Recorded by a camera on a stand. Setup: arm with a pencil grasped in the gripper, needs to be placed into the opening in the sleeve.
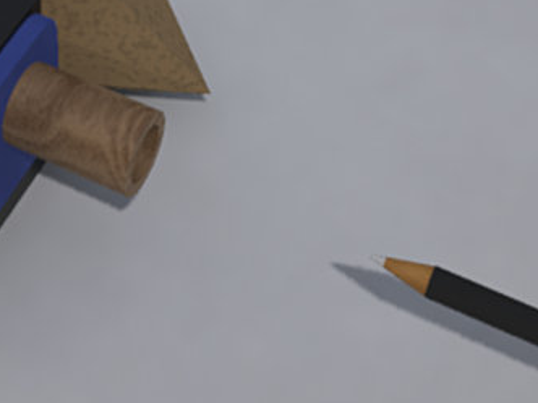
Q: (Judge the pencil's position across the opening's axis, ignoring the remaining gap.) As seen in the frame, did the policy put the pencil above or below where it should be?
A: Below
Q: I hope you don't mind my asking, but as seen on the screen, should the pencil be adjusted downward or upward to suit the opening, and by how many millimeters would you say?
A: Upward, 1.0 mm
